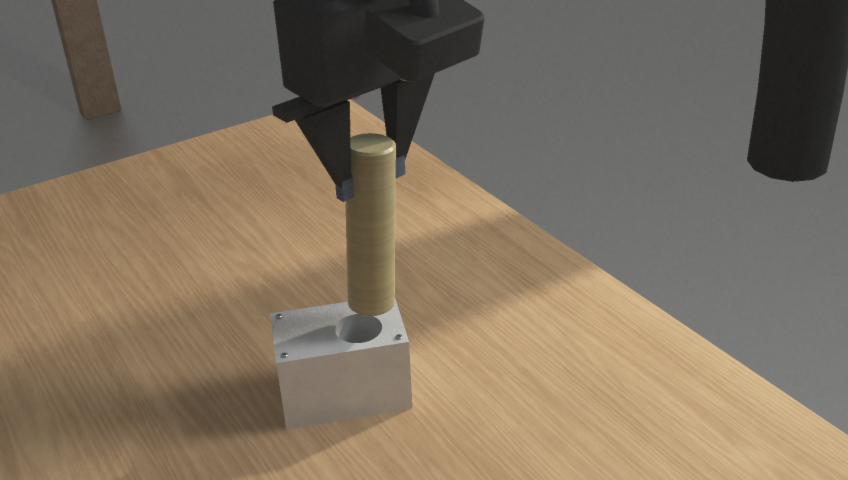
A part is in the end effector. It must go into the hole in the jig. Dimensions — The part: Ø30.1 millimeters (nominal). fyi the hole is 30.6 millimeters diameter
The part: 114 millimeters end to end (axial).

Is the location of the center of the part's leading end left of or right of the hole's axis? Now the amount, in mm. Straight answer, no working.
Right, 9.3 mm
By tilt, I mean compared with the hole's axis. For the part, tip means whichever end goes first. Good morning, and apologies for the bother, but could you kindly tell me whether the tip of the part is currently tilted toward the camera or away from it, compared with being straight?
Toward
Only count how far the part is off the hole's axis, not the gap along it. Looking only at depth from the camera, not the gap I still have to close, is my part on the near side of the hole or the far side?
It's on the far side.
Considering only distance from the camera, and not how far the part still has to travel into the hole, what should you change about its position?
Move it closer to the camera
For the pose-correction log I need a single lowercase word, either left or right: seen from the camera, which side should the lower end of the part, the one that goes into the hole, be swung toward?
right
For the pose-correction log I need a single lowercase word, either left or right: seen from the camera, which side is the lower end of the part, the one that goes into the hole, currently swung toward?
left
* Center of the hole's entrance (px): [358, 328]
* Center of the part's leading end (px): [371, 304]
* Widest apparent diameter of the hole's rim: 47 px
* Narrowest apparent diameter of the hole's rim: 29 px
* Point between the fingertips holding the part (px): [371, 186]
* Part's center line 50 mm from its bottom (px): [370, 237]
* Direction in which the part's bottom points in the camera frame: [-0.02, 0.86, 0.51]
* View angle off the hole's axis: 52°
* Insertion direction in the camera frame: [0.03, 0.84, 0.55]
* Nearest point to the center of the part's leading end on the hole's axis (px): [356, 308]
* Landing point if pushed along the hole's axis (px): [372, 324]
